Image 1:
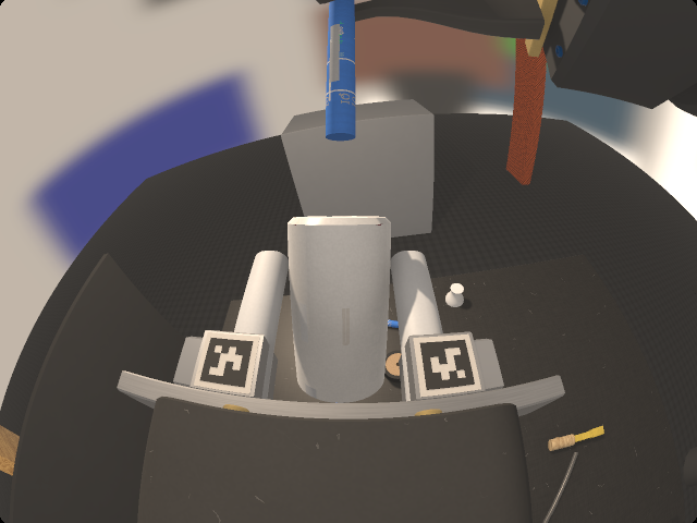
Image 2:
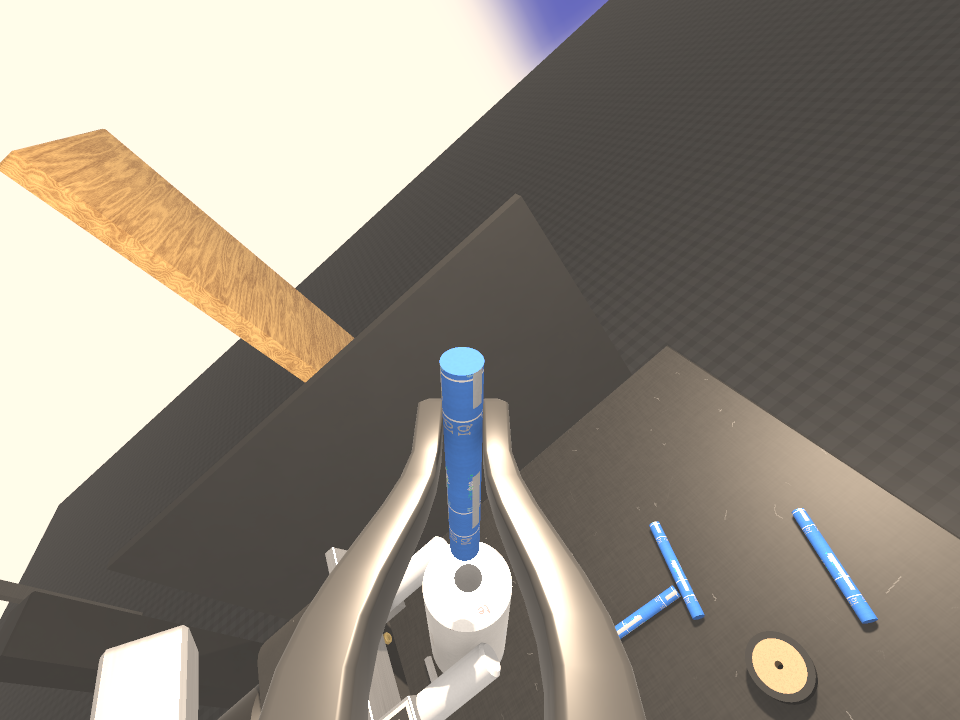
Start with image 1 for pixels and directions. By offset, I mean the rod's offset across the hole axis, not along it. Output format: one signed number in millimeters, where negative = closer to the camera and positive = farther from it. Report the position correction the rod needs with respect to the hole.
1.6

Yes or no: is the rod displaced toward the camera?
Yes

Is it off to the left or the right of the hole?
right

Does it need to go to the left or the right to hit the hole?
left

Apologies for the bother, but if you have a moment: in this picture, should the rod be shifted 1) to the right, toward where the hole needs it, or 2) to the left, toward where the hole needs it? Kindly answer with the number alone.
2
